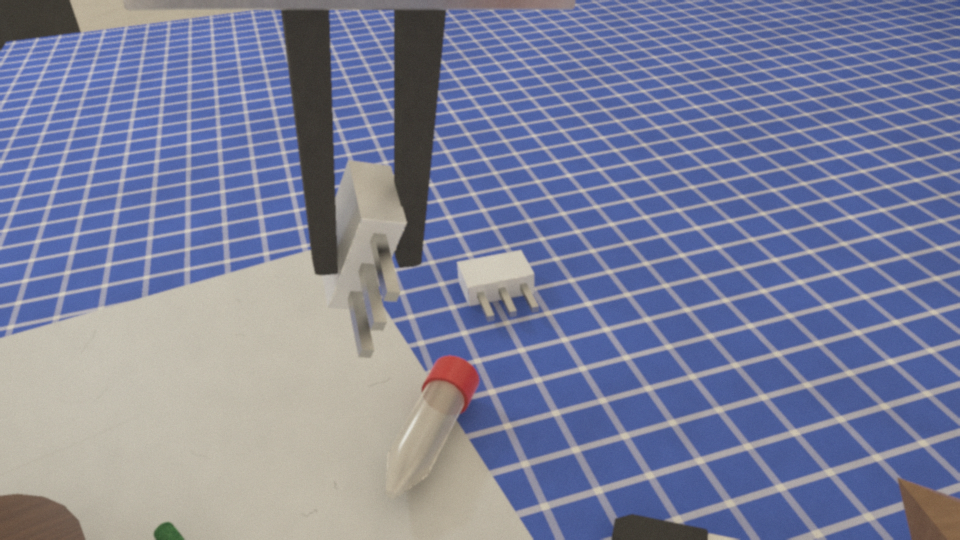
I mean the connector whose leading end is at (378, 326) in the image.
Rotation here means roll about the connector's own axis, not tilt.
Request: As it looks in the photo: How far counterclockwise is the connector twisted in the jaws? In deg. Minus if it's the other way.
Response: -14
